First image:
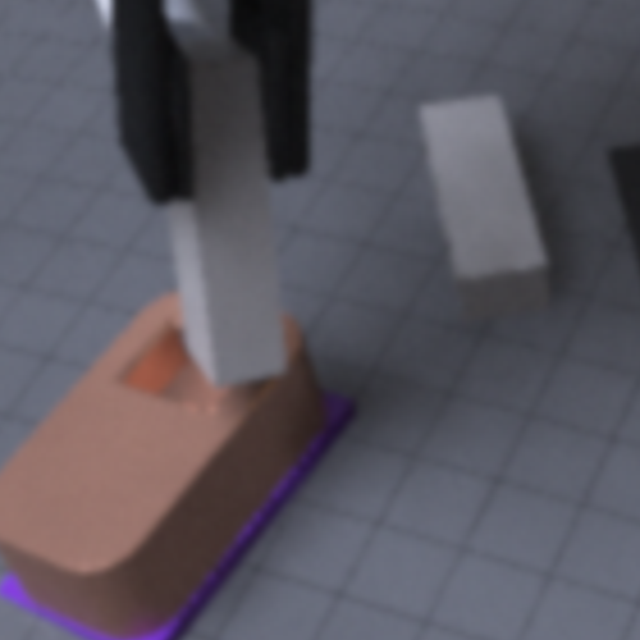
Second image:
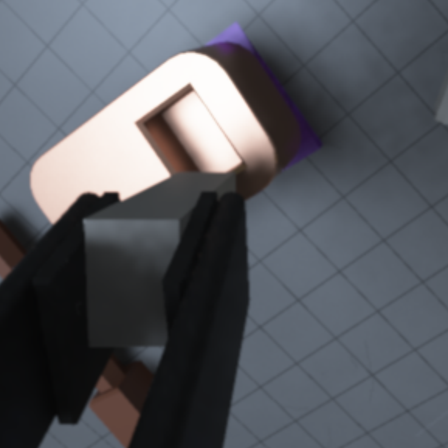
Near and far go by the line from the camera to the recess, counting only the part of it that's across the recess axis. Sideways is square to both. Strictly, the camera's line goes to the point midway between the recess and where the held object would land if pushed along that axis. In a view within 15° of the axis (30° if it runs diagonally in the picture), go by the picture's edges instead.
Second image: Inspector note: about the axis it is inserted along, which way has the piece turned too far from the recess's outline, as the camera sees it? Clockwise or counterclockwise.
clockwise

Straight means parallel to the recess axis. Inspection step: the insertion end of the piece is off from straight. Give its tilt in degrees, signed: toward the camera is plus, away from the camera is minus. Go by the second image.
-18°

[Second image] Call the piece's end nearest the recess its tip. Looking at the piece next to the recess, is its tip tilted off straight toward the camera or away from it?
Its tip is tilted off away from the camera.

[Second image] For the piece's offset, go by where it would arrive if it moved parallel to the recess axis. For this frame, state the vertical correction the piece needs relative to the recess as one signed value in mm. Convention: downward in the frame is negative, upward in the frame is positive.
+13 mm

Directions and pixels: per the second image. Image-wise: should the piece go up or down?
Up

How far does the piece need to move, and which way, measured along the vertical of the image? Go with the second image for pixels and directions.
13 mm toward the top
